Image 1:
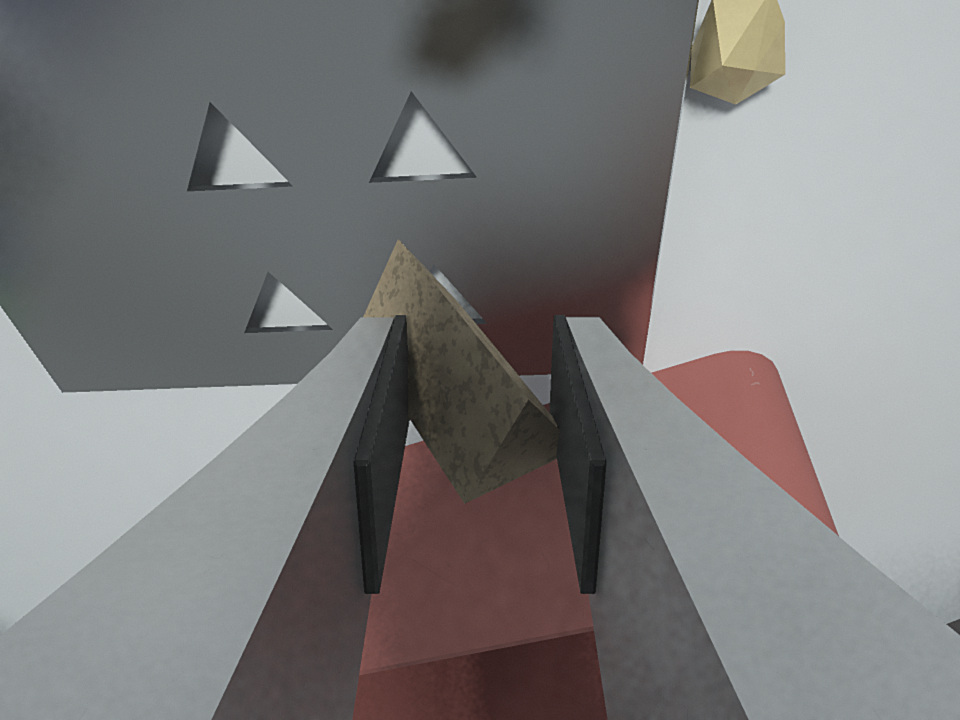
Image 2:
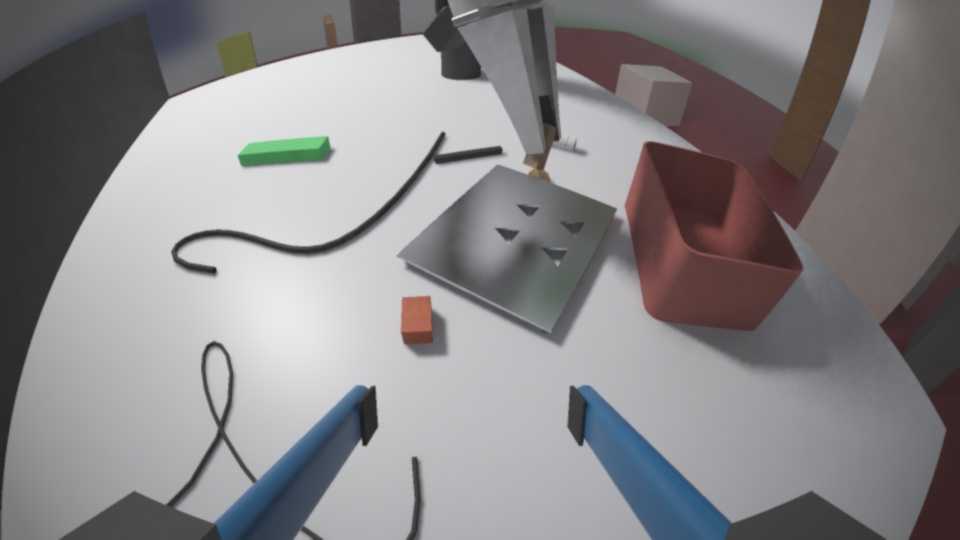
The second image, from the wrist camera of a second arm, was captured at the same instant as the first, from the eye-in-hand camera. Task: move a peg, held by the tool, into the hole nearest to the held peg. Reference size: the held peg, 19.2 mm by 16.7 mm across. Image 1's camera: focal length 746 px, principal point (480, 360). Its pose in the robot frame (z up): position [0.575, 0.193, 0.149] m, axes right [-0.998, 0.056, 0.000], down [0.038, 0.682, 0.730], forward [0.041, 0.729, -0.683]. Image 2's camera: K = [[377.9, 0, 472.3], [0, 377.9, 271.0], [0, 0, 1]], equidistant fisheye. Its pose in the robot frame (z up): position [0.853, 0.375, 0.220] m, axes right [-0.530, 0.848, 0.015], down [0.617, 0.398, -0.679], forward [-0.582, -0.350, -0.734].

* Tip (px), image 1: (403, 292)
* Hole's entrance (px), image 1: (419, 152)
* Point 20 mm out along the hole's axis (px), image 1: (413, 208)
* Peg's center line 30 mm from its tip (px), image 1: (493, 410)
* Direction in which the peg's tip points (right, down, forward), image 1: [-0.50, -0.63, 0.60]
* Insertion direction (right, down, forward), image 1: [0.00, -0.73, 0.68]
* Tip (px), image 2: (534, 167)
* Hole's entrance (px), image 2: (528, 209)
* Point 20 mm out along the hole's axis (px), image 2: (531, 191)
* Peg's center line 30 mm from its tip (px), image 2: (545, 134)
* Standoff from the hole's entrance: 44.6 mm
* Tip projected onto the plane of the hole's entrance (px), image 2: (528, 209)
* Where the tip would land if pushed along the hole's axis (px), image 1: (418, 150)
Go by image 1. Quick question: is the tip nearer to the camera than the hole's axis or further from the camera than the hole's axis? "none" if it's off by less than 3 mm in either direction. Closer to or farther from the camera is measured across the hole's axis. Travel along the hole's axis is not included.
none
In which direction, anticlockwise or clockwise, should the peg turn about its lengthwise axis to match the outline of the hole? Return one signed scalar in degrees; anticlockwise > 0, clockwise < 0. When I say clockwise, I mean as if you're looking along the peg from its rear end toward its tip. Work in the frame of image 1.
3
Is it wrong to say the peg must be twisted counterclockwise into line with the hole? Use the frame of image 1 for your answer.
No
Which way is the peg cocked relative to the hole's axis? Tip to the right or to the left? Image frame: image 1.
Left
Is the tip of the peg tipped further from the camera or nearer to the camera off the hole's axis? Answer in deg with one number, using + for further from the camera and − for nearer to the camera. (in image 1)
6
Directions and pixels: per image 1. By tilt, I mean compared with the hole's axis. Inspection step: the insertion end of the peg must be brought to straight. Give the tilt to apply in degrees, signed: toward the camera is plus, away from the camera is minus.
6°
